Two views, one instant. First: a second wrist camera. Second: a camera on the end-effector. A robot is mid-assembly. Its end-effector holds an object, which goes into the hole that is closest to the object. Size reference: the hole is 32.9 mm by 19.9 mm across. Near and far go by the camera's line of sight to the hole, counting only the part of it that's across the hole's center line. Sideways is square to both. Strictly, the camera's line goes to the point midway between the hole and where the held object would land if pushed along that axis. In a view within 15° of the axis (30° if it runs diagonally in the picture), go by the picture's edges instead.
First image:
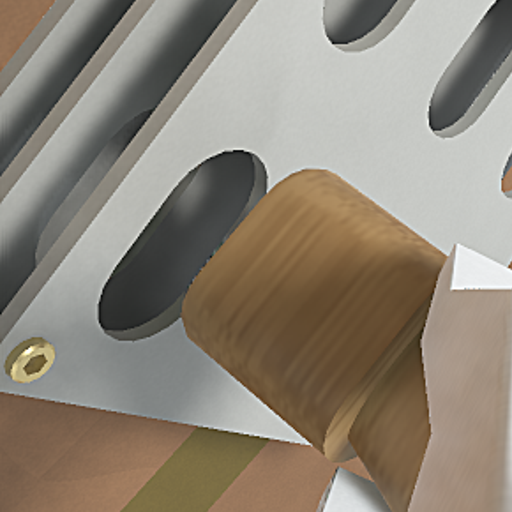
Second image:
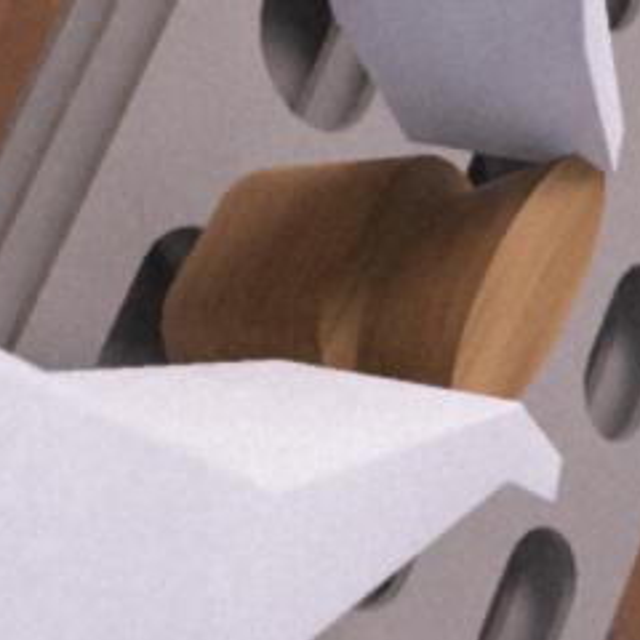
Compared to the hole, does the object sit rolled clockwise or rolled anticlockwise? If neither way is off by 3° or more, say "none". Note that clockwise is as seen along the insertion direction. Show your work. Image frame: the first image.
Across its leading end, its midline runs from (193, 332) to (325, 174)
Matched to the hole, that would run from (198, 334) to (321, 171)
So it's rolled about 5° clockwise
Answer: clockwise
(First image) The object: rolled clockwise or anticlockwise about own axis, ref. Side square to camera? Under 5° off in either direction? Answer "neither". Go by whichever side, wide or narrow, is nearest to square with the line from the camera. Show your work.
Across its leading end, its midline runs from (193, 332) to (325, 174)
Square to the camera, that would run from (190, 331) to (327, 176)
So it's rolled about 3° anticlockwise
Answer: neither
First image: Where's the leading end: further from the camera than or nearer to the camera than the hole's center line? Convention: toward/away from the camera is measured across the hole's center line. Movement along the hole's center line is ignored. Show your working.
The first image: leading end at (260, 252), hole at (186, 246)
The second image: leading end at (245, 290), hole at (184, 355)
Let g be the gap along the axis, d the offset away from the first image's camera, and s the offset downward in the first image
s ≈ -5.5 mm
In the first image it looks 7.9 mm out along the axis: 0.81 g + 0.59 d + 0.01 s = 7.9
In the second image it looks -7.4 mm across the axis (down is positive): 0.66 d + 0.75 s = -7.4
Solving: g = 13.4 mm, d = -5.0 mm
Answer: nearer
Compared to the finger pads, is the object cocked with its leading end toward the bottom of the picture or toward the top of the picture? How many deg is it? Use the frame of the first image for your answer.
up, 1°
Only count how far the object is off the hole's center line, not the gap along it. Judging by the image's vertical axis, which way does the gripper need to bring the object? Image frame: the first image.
Down
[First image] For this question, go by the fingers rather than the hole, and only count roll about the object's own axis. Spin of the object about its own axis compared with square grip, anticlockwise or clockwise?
clockwise
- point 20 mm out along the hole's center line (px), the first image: (281, 318)
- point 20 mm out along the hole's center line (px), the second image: (285, 356)
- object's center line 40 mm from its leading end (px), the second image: (488, 290)
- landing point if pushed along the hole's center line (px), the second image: (177, 292)
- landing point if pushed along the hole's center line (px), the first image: (195, 203)
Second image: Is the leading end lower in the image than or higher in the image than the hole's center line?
higher
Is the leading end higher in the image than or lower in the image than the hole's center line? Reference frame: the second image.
higher
